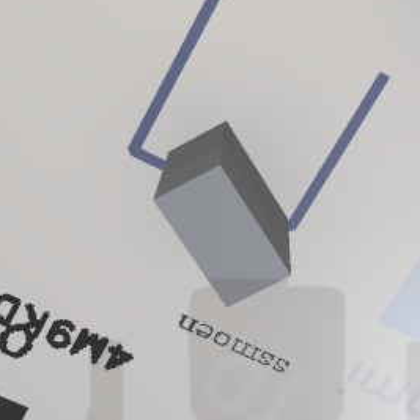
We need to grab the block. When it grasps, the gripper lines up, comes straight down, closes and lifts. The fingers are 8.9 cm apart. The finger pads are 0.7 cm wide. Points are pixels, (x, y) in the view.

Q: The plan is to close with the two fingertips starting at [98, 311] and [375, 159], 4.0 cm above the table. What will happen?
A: The fingers miss it, and close on air.
